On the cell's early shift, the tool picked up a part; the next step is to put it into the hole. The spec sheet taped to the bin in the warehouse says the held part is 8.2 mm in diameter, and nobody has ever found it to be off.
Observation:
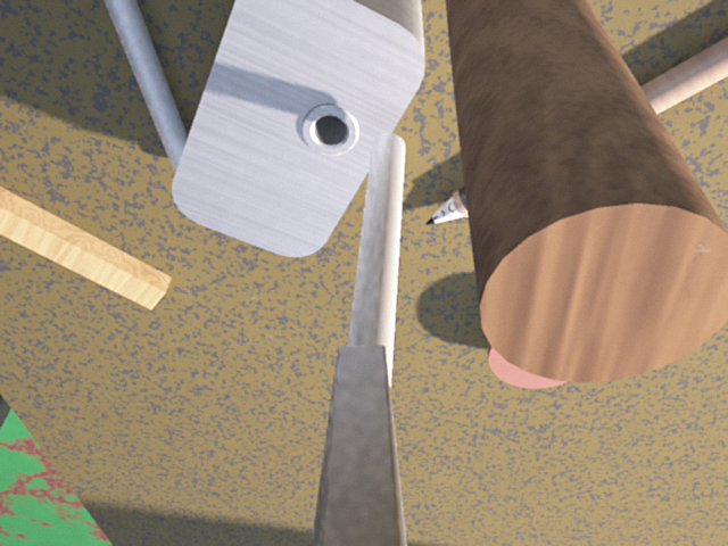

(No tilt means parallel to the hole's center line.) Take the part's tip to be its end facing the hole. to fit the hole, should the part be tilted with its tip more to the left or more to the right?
left
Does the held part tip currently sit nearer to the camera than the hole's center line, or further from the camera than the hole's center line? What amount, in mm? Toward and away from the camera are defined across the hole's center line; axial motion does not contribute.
2 mm nearer
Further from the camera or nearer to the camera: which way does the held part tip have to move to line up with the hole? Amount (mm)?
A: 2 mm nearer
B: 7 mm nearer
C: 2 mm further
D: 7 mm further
C
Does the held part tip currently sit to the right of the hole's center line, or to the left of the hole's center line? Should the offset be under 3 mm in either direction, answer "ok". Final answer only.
Right
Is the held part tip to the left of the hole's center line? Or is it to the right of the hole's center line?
Right
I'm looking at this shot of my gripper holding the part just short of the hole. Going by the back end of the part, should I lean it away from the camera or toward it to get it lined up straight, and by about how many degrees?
Toward the camera, 4°
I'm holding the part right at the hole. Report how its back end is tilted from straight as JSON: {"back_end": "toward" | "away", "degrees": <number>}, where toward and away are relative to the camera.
{"back_end": "away", "degrees": 4}
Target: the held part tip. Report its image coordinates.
(388, 146)
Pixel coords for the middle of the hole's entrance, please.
(330, 131)
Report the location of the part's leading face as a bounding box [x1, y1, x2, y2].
[372, 132, 404, 160]
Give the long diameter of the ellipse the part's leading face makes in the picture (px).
33
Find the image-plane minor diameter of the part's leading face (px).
27
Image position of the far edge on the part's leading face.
(386, 159)
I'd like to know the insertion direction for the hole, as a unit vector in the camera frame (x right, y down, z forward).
[0.04, -0.68, 0.73]
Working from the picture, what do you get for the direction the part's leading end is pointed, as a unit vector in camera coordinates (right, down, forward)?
[0.08, -0.73, 0.68]
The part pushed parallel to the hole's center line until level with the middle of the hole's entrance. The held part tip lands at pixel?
(388, 129)
